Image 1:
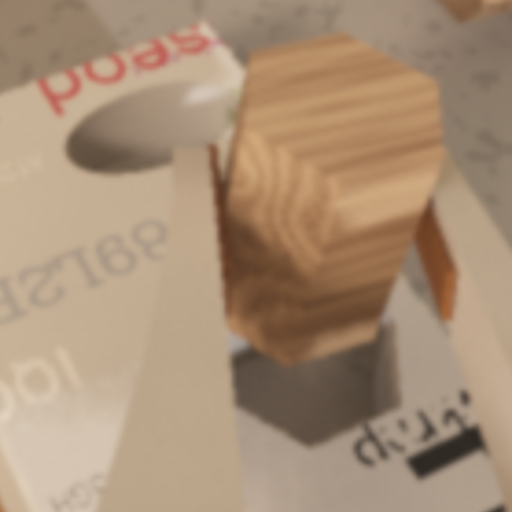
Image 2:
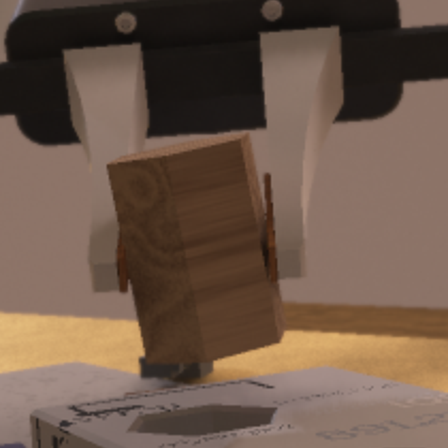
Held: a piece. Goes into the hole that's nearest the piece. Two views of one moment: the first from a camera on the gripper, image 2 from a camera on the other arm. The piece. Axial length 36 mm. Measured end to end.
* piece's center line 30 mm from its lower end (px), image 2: (185, 180)
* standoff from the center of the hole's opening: 13.7 mm
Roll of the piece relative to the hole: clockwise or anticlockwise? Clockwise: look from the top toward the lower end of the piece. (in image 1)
clockwise
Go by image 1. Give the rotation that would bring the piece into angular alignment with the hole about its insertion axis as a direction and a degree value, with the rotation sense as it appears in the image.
anticlockwise 3 deg
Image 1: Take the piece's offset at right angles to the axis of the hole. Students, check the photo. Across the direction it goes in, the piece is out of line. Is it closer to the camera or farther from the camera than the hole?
Farther
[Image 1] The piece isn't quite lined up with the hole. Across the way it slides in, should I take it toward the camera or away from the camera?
toward
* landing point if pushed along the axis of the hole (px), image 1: (281, 340)
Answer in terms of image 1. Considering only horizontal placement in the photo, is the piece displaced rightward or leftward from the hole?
It's displaced leftward.
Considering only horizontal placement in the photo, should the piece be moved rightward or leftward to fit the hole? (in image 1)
It should be moved rightward.
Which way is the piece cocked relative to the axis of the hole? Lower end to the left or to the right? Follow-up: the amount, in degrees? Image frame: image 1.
left, 6°
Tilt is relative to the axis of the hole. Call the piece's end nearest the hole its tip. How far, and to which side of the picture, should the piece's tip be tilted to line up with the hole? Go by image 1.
6° to the right
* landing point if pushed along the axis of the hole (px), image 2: (224, 421)
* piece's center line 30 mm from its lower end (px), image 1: (333, 137)
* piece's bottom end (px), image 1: (289, 287)
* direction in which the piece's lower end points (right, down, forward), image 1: [-0.11, 0.72, 0.69]
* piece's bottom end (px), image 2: (218, 344)
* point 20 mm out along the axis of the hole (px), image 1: (322, 277)
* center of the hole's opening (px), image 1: (308, 356)
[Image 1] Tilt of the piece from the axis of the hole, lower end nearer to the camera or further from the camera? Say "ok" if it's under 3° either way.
nearer
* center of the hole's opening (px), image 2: (203, 419)
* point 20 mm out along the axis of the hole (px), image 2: (194, 309)
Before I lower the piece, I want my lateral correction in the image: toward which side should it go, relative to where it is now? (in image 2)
The left.
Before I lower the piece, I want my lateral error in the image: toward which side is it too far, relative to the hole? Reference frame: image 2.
The right.
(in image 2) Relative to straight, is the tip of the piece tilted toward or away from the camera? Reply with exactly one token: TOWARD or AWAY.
AWAY
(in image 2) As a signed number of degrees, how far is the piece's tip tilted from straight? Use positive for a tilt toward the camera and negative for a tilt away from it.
-3°
